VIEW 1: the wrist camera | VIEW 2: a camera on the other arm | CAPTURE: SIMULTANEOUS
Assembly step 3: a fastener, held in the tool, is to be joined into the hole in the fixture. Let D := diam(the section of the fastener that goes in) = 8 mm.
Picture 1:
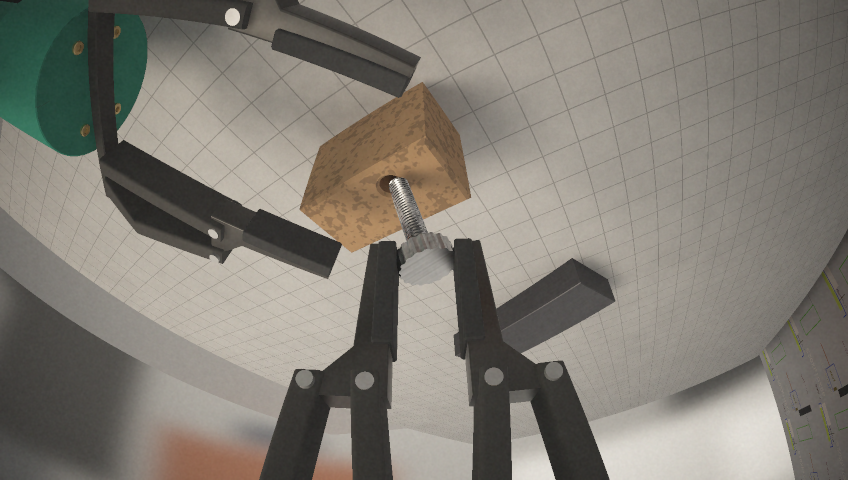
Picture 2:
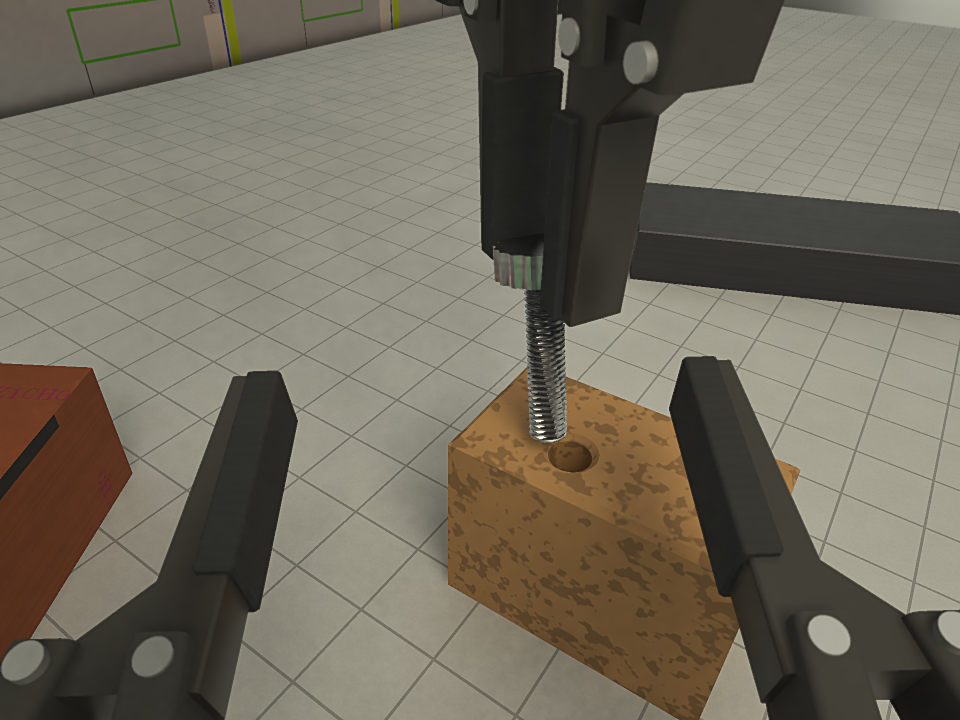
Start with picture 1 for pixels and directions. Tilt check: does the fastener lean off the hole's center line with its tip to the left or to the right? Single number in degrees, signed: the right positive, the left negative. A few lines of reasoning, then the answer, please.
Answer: Tip at (398, 184)
30 mm back along its center line: (419, 241)
If it were straight, that would be at (395, 243)
The difference has a component of 23.1 px to the right
At about 3.02 px/mm, that's 23.1 / 3.02 = 7.6 mm
Its back end leans asin(7.6 / 30) = 15° that way, so its tip points to the left
Final answer: -15

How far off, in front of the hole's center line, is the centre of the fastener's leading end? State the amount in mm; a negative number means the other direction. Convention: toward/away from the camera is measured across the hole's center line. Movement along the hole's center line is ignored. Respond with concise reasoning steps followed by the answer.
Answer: Picture 1: tip at (398, 184), hole at (391, 186)
Picture 2: tip at (548, 434), hole at (570, 451)
Let g be the gap along the axis, d the offset away from picture 1's camera, and s the offset to the right in picture 1
s ≈ 2.8 mm
In picture 1 it looks -0.9 mm out along the axis: 0.65 g + 0.76 d - 0.01 s = -0.9
In picture 2 it looks -5.2 mm across the axis (right is positive): 0.86 d - 0.52 s = -5.2
Solving: g = 3.7 mm, d = -4.4 mm
Final answer: +4.4

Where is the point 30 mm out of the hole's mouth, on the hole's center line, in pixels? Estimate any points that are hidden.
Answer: (387, 242)

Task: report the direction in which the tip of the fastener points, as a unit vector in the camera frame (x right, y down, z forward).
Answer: [-0.28, -0.73, 0.62]

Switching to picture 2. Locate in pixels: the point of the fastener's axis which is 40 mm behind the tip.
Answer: (543, 249)

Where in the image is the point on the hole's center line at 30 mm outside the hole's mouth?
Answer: (587, 336)

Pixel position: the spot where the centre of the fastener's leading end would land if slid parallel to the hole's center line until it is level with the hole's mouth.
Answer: (546, 447)

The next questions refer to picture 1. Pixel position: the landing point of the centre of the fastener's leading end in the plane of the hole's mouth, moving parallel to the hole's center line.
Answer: (398, 178)

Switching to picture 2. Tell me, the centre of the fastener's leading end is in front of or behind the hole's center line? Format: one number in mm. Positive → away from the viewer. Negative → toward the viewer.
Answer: +0.3
